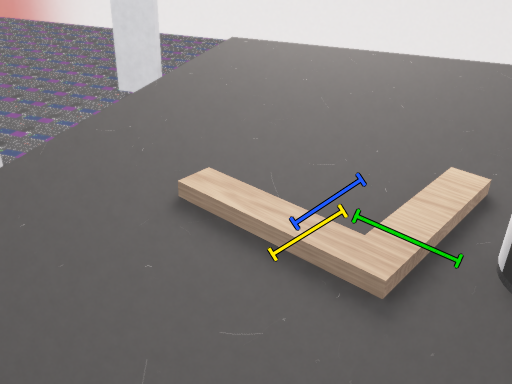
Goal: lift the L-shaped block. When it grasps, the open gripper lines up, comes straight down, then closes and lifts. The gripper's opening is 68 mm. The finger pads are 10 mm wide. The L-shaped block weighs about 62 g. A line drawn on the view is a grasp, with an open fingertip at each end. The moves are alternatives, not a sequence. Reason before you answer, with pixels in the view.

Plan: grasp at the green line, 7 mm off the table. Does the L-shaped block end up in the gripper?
Open fingertips: (356, 216) and (458, 261)
Way in: clear.
The fingers overlap it by 5 mm from their tips.
Width at the pads: 29 mm
Once gripped, the pads press on it head-on.
Weight: about 62 g
Center of mass: (350, 217), 35 mm horizontally from the middle of where it's gripped
The pads can hold that.
Answer: Yes.

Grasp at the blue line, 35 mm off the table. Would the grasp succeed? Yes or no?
Open fingertips: (294, 223) and (361, 179)
Way in: clear.
Between the pads: nothing. They close 23 mm short of it.
Answer: No
